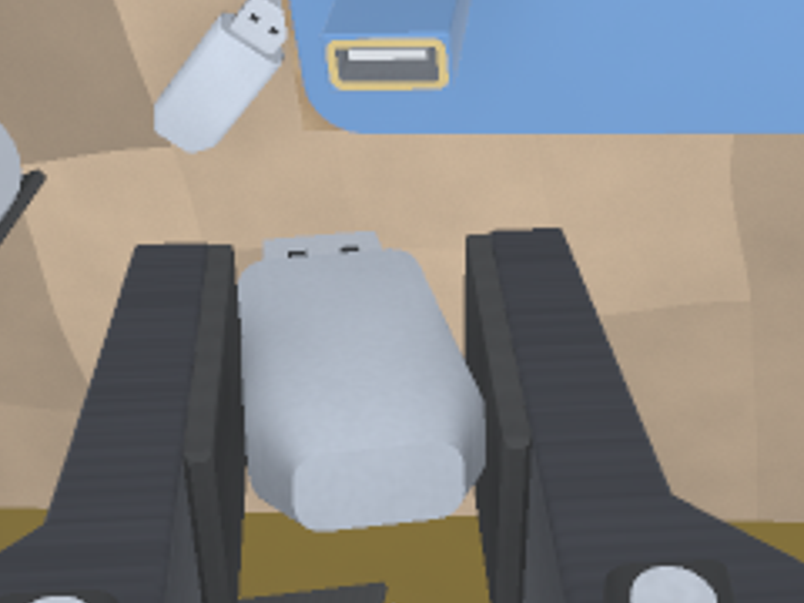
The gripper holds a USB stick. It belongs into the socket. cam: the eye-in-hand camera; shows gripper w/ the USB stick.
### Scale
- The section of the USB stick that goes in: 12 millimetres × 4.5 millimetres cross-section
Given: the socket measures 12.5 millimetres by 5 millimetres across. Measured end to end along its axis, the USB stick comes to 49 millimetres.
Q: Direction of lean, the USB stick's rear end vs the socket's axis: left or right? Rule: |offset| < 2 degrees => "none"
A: Right
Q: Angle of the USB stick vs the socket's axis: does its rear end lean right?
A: Yes
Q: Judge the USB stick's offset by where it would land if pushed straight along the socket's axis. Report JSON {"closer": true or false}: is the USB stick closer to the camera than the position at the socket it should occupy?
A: {"closer": false}
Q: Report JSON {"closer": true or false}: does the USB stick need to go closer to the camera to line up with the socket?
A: {"closer": true}
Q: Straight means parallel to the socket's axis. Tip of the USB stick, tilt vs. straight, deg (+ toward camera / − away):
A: -25°
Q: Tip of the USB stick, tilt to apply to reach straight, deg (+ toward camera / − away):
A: 25°
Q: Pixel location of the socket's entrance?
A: (387, 64)
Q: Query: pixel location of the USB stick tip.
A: (320, 254)
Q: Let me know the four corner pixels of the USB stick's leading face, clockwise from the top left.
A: (261, 239), (375, 229), (377, 269), (264, 279)
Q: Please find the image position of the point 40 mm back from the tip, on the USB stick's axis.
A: (364, 428)
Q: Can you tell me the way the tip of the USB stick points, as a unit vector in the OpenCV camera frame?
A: [-0.13, -0.26, 0.96]
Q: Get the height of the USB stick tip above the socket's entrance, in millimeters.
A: 30 mm
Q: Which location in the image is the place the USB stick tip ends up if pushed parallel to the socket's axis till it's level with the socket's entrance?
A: (365, 97)
